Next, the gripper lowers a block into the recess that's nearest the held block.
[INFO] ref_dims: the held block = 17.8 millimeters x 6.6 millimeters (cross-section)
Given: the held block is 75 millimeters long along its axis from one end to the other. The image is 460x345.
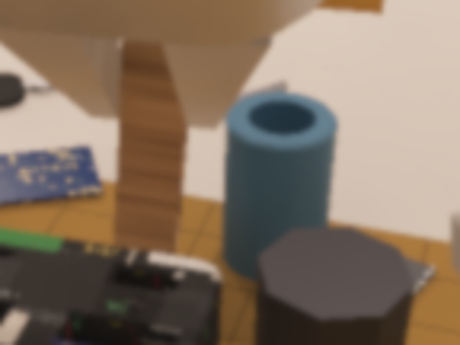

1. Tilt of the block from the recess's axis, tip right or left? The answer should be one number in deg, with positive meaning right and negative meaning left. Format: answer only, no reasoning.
-3.8
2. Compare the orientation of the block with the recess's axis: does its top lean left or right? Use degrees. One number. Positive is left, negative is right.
-3.8
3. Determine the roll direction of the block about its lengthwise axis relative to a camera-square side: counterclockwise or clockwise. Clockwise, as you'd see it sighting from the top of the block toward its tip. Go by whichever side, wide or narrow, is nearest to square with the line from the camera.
Clockwise
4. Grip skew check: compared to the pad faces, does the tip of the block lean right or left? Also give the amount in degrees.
4.0 degrees left
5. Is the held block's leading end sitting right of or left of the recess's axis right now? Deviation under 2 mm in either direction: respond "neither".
neither
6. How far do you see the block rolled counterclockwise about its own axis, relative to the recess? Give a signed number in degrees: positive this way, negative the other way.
3.8
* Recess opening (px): (145, 277)
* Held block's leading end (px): (145, 244)
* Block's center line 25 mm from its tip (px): (150, 172)
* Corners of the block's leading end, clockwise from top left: (118, 232), (178, 243), (174, 257), (112, 245)
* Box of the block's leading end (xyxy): [112, 232, 178, 257]
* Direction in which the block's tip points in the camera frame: [-0.05, 0.79, 0.61]
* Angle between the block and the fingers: 23.3 degrees
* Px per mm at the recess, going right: 3.5
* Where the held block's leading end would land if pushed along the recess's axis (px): (146, 274)
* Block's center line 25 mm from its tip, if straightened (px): (144, 170)
